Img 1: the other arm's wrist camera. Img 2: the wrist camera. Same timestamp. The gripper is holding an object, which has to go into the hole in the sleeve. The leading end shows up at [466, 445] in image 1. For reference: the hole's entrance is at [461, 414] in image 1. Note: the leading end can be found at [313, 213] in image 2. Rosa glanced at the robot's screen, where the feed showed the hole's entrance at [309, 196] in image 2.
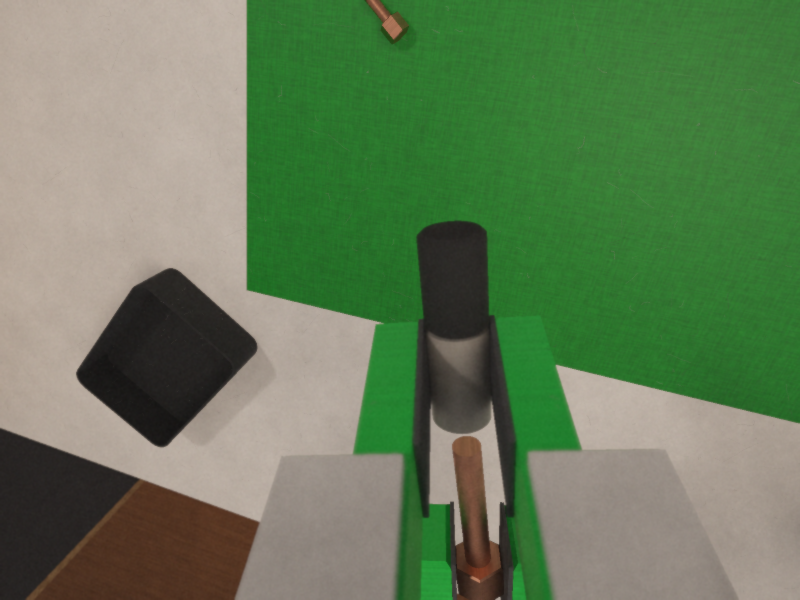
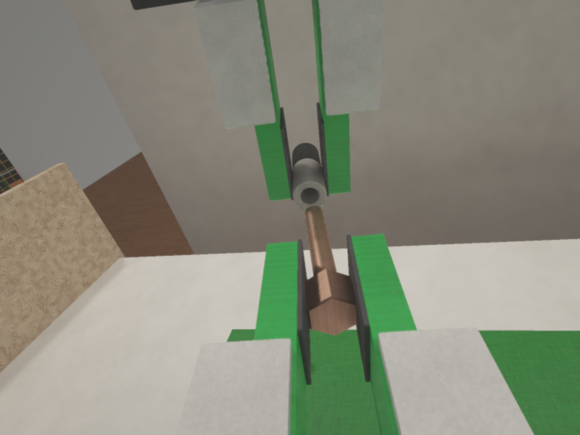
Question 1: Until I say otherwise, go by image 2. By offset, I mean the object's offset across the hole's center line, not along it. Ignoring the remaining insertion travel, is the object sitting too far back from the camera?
Yes.
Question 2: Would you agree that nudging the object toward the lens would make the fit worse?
No
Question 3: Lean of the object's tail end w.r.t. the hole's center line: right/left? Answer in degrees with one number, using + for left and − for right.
-2
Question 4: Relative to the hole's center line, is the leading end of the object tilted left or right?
left
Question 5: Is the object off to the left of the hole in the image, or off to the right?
It's off to the right.
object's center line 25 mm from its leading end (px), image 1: [473, 513]
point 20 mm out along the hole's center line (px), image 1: [465, 474]
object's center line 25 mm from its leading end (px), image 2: [320, 250]
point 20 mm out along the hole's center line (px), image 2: [312, 221]
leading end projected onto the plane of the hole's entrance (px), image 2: [312, 199]
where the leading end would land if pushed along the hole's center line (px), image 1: [464, 410]
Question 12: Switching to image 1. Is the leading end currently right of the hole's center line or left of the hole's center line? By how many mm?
0.8 mm right
